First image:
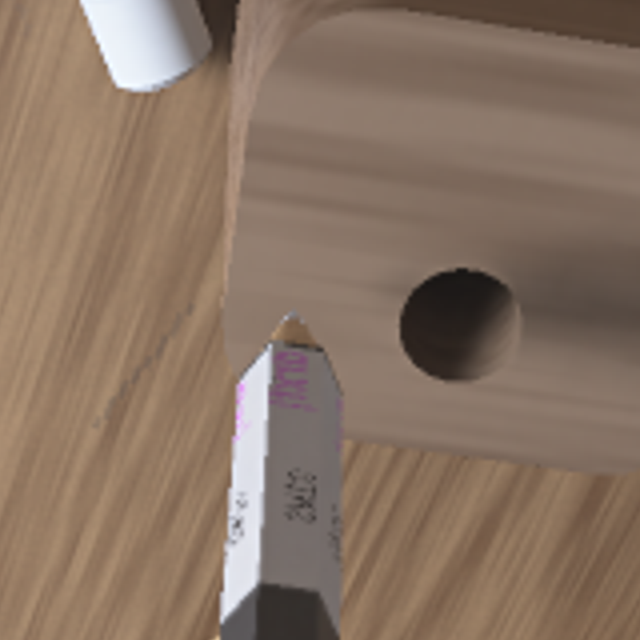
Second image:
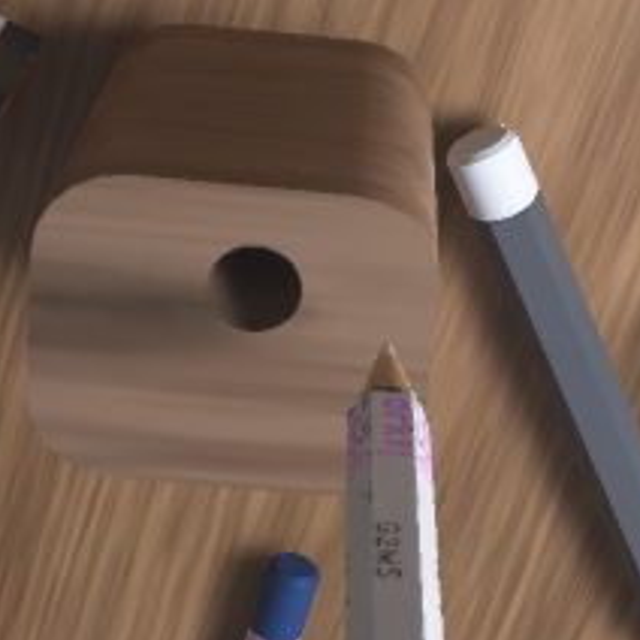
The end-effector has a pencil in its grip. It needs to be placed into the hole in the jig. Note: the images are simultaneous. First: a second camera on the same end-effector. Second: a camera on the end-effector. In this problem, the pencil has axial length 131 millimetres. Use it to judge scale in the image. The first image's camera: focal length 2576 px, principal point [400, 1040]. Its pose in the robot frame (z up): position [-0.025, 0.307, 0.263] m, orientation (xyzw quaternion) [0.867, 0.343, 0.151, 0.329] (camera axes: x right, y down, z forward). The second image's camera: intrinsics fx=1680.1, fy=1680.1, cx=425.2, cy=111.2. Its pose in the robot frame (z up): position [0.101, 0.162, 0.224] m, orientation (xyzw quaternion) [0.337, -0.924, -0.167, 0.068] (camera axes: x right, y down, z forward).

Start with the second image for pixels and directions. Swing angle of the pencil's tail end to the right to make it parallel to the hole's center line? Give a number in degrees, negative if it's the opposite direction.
-2
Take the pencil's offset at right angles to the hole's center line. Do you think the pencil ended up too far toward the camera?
No
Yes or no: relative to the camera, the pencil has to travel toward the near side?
Yes
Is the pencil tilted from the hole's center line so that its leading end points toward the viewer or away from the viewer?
Toward
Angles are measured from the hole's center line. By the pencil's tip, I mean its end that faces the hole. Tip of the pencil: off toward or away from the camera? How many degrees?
Toward, 3°
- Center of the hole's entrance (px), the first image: [460, 326]
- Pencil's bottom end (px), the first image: [293, 314]
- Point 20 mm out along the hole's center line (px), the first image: [473, 440]
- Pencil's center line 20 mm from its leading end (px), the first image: [289, 420]
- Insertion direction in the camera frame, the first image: [-0.04, -0.67, 0.74]
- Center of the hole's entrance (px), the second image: [254, 289]
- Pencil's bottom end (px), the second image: [385, 345]
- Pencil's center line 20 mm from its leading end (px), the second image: [388, 453]
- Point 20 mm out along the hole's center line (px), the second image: [237, 378]
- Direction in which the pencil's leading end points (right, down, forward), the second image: [-0.04, -0.41, 0.91]
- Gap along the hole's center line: 6.6 mm
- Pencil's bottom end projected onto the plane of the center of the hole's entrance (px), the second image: [386, 317]
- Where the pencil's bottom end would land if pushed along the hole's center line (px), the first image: [293, 279]
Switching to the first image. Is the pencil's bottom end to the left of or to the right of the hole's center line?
Left
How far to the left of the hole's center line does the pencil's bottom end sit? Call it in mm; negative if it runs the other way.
14.3
